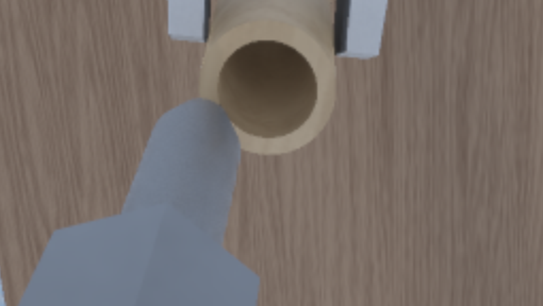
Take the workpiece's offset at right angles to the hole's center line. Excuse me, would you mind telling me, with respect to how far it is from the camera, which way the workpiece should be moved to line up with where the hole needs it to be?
Nearer the camera

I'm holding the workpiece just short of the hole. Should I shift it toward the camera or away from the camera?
I should shift it toward the camera.

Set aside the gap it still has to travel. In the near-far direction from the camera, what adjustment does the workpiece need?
Move it nearer the camera.

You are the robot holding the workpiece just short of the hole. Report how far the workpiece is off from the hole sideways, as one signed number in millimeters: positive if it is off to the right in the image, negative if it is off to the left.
-10.9 mm

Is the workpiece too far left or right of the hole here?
left

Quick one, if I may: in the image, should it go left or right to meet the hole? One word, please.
right

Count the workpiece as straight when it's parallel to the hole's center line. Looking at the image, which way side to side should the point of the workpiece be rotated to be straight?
Left
